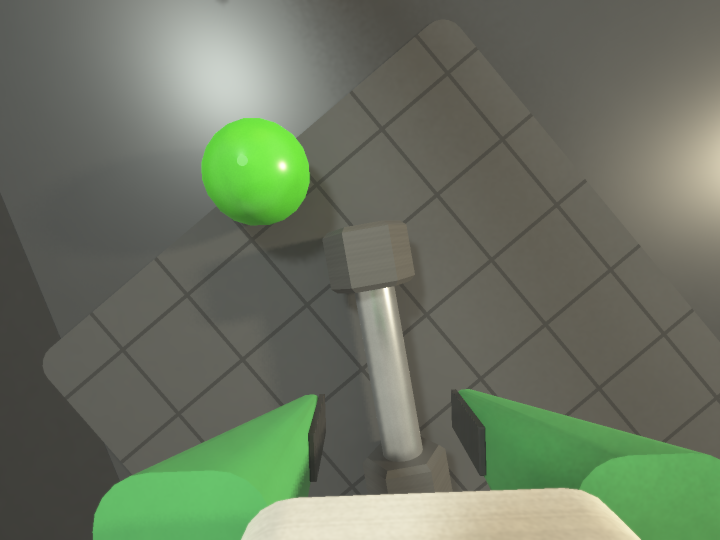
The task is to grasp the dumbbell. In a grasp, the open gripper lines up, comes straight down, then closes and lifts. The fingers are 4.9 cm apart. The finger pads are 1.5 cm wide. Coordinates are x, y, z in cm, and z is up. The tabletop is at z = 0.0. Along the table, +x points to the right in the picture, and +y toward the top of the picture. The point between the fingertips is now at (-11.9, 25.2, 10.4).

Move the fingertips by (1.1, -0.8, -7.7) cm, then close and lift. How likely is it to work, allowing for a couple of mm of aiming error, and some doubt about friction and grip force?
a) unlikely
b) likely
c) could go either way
a

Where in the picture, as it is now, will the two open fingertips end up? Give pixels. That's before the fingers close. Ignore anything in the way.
(354, 375) and (438, 372)

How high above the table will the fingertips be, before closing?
2.7 cm

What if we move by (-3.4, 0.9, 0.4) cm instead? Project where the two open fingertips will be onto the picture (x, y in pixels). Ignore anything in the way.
(235, 393) and (365, 388)

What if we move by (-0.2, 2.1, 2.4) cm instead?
(313, 375) and (462, 370)

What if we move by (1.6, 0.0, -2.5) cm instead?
(364, 391) and (472, 387)

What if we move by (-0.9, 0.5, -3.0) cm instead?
(312, 377) and (417, 373)

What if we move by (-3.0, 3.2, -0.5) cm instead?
(252, 328) and (375, 323)

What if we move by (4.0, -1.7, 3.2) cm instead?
(444, 504) and (601, 498)

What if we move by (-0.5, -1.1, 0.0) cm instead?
(312, 441) and (438, 436)

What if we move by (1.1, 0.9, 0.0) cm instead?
(353, 389) and (478, 385)
